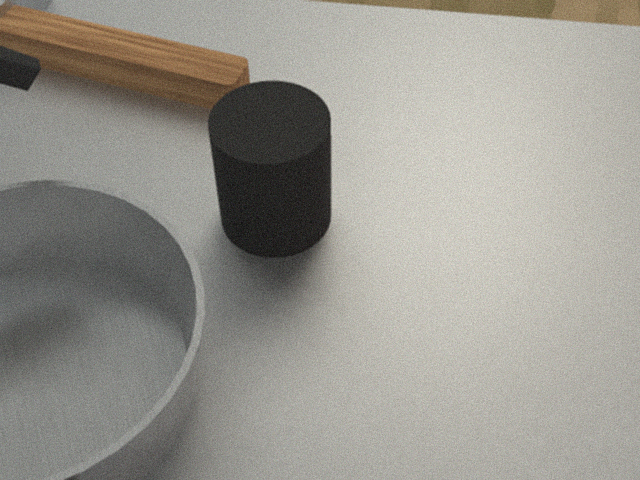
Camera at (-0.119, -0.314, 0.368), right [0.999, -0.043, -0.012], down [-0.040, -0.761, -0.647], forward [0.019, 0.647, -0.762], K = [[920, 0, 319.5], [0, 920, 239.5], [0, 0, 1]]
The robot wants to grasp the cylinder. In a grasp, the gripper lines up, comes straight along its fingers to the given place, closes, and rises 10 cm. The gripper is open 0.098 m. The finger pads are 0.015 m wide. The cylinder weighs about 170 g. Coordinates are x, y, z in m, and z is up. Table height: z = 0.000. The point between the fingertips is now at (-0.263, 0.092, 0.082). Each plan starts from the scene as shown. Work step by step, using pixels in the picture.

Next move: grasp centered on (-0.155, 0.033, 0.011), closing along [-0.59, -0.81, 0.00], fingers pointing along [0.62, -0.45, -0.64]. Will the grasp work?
Open fingertips: (175, 239) and (284, 128)
Their height above the table: 0.011 m
Way in: clear.
The fingers overlap it by 0.009 m from their tips.
They meet a corner or a slope.
That's too steep for friction to hold.
Answer: No

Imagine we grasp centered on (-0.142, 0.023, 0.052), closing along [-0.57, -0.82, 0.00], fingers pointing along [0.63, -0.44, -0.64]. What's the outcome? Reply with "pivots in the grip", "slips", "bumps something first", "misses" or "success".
Open fingertips: (192, 198) and (306, 82)
Their height above the table: 0.052 m
Way in: clear.
The fingers overlap it by 0.025 m from their tips.
Width at the pads: 0.056 m
Once gripped, the pads press on it about 15° from head-on.
Weight: about 170 g
Center of mass: (273, 170)
The pads can hold that.
Answer: success
